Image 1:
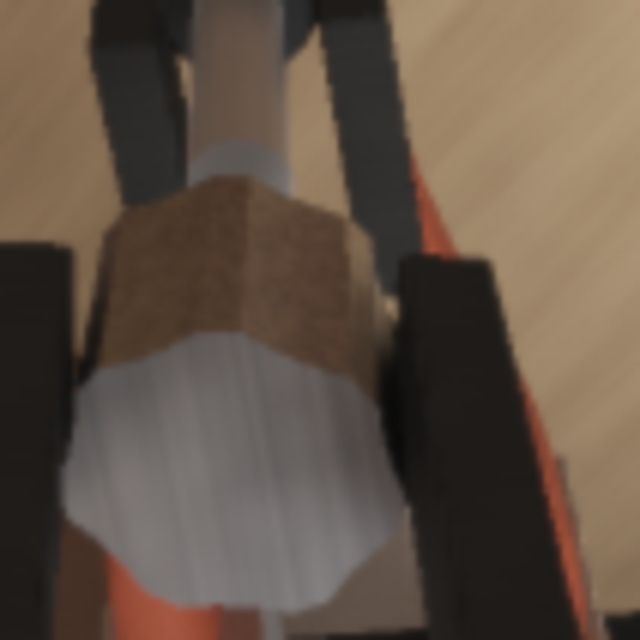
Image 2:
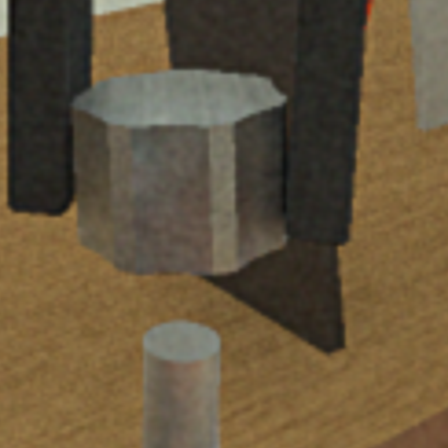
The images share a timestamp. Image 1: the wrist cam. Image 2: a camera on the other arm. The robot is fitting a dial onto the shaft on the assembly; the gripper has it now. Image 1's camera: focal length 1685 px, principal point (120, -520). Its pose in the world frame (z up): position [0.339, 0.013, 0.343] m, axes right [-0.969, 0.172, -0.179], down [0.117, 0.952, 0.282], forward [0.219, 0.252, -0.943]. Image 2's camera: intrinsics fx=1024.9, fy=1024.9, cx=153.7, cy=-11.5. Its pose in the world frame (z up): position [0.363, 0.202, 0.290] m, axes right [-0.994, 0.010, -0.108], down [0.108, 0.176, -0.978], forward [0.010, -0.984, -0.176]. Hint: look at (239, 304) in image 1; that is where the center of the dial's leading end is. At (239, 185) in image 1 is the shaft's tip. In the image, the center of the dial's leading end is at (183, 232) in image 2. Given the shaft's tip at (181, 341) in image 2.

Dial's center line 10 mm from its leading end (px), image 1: (232, 415)
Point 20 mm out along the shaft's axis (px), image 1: (241, 386)
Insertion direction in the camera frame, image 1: [0.06, -0.28, 0.96]
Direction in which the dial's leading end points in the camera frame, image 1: [0.11, -0.26, 0.96]
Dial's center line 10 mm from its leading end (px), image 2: (179, 141)
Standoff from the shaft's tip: 12.5 mm
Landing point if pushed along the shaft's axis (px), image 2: (181, 341)
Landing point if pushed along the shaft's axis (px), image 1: (238, 186)
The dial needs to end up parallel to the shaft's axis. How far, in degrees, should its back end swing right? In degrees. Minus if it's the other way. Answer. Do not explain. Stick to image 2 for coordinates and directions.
+3
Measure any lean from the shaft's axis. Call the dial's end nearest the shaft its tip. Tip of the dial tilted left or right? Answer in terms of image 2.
Right
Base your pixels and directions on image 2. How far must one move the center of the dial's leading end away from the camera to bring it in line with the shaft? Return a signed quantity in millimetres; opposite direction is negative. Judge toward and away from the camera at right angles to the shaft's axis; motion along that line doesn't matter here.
+0.1
